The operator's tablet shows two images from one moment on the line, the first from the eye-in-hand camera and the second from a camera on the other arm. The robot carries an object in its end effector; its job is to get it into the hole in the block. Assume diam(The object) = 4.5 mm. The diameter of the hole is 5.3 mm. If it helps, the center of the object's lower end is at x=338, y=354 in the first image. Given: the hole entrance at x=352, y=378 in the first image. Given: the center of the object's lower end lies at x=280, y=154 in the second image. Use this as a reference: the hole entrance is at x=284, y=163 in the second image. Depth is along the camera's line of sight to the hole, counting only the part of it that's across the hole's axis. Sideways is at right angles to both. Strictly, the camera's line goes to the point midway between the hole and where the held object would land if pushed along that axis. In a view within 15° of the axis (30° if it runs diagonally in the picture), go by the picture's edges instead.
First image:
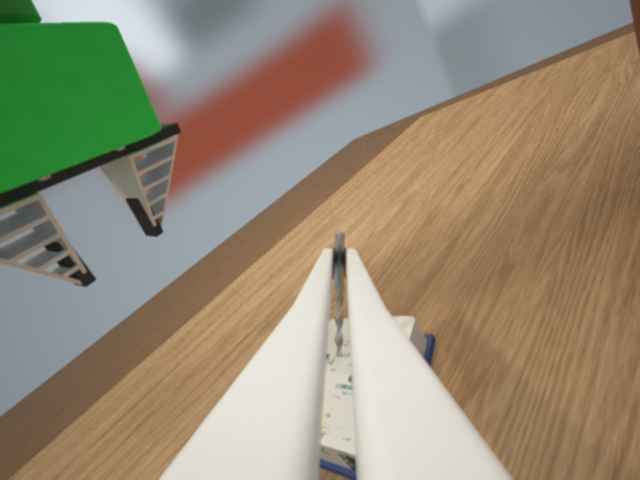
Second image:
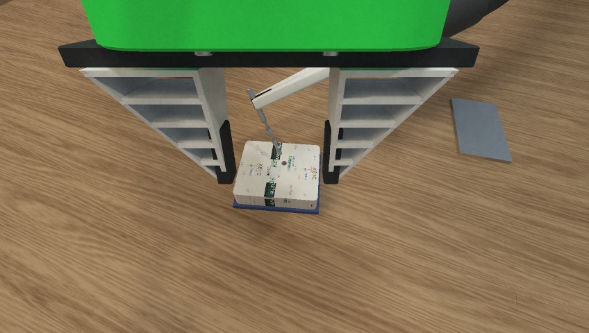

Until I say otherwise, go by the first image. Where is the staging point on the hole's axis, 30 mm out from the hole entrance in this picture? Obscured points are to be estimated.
x=323, y=338

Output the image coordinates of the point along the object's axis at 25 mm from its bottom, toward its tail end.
x=339, y=309

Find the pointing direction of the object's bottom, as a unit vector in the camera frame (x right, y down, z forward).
[0.01, 0.97, 0.25]

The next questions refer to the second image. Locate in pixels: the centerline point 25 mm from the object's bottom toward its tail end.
x=268, y=130

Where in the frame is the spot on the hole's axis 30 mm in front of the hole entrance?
x=282, y=142

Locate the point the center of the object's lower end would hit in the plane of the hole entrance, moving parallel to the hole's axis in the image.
x=281, y=164

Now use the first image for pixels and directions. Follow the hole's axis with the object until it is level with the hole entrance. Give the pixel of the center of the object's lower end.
x=352, y=373

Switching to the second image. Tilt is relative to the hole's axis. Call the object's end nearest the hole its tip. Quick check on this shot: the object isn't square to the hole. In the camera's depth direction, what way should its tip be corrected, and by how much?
Away from the camera, 25°

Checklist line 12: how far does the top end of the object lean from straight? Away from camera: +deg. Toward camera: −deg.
25°

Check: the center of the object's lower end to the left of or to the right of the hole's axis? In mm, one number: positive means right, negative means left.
-3

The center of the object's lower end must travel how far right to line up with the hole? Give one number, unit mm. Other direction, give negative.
3

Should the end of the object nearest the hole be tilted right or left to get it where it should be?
left

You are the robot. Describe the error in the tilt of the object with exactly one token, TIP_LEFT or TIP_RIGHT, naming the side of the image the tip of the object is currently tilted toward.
TIP_RIGHT

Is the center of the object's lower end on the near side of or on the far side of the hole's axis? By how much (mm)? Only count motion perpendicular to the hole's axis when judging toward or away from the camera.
Near side, 1 mm

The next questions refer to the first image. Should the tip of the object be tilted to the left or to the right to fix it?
The tip should be tilted to the right.

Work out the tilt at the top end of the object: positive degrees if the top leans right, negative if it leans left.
+31°
